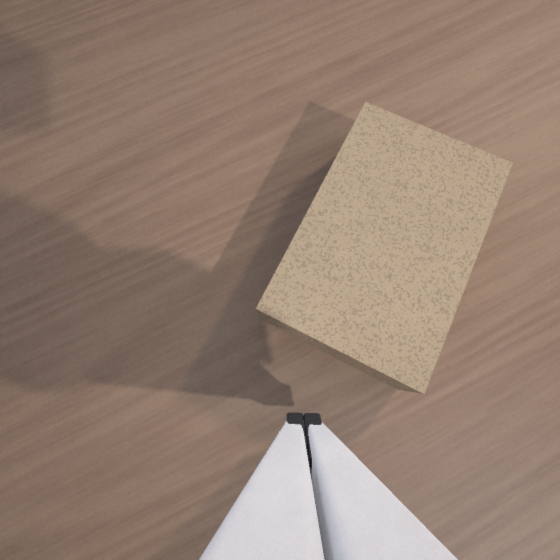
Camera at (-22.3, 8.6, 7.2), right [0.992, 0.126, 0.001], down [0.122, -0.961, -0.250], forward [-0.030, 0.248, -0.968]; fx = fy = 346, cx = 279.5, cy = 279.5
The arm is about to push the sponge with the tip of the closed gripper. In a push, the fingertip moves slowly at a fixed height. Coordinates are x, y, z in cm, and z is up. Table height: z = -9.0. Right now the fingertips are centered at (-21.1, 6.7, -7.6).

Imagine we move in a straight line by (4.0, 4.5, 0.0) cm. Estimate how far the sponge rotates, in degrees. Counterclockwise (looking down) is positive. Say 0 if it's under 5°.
19

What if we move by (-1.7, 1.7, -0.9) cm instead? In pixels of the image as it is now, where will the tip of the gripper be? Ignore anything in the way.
(266, 372)

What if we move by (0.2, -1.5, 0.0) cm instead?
(304, 462)
